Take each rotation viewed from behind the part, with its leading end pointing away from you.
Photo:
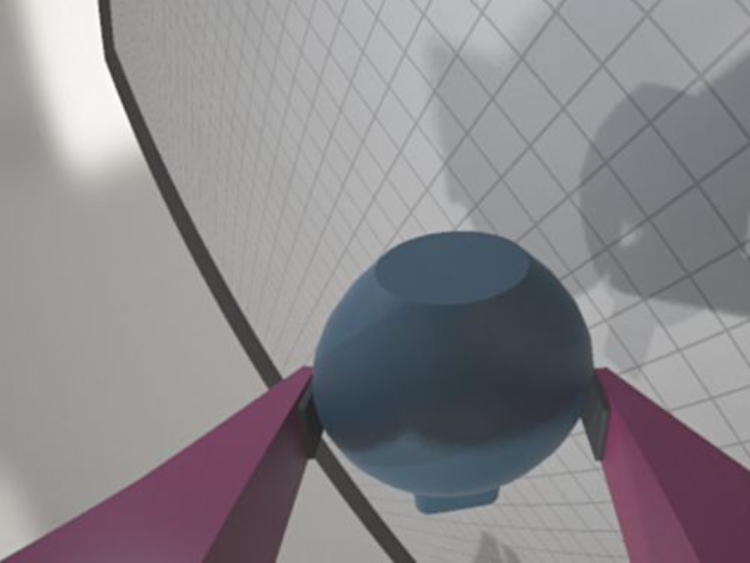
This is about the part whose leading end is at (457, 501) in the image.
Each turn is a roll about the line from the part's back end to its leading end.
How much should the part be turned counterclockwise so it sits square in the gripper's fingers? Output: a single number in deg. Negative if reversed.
-11
